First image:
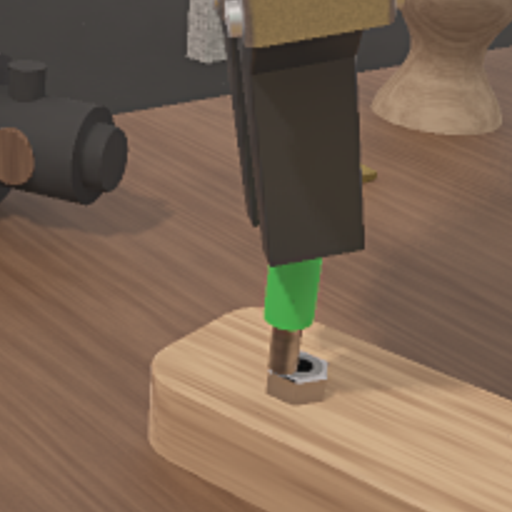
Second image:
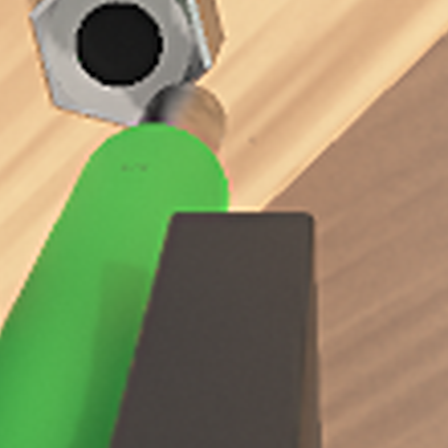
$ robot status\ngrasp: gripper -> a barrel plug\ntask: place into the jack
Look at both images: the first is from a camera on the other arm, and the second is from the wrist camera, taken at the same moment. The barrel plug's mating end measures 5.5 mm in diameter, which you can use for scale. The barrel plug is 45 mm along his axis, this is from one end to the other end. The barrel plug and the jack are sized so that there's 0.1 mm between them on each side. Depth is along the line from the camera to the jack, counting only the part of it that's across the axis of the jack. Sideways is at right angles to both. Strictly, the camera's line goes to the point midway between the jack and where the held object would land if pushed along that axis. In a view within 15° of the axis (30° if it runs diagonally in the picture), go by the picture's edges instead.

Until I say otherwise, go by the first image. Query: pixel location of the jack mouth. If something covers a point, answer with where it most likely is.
(298, 365)
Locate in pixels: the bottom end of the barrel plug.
(282, 371)
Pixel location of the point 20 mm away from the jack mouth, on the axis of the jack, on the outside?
(311, 269)
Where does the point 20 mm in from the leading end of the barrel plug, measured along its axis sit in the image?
(294, 272)
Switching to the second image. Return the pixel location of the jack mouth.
(119, 44)
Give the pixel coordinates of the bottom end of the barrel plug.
(186, 119)
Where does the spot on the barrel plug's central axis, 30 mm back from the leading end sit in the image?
(77, 382)
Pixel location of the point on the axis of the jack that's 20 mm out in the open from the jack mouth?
(41, 185)
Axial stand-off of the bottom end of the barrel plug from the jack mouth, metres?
0.0015 m
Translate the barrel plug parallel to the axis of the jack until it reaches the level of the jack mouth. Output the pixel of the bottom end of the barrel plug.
(190, 109)
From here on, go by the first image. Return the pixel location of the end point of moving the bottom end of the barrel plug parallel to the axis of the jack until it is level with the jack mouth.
(281, 378)
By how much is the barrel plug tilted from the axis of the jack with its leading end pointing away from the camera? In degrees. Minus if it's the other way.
0
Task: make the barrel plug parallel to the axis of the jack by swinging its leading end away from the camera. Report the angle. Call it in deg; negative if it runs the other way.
0
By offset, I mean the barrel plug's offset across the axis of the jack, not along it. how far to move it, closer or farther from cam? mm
farther, 5.7 mm
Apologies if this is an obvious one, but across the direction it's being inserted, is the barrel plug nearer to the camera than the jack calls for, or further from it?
nearer
